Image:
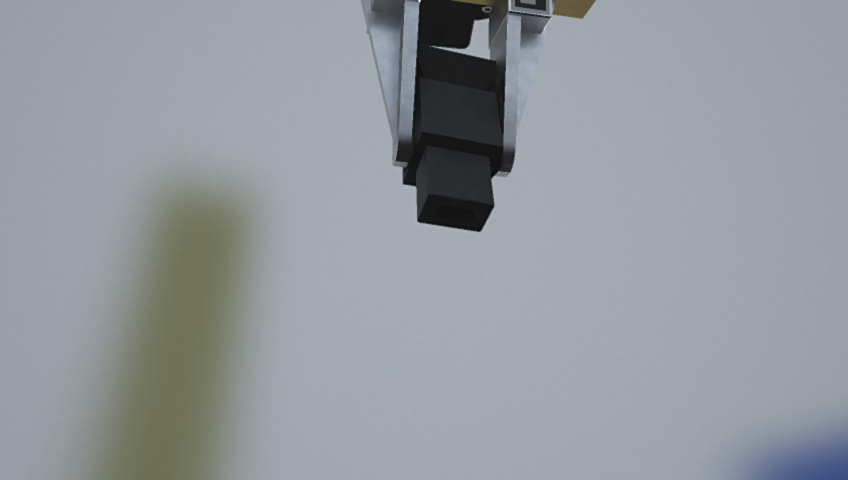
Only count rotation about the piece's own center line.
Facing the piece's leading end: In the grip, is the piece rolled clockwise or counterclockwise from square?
clockwise
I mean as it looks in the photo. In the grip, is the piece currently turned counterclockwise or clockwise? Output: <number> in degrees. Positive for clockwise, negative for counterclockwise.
6
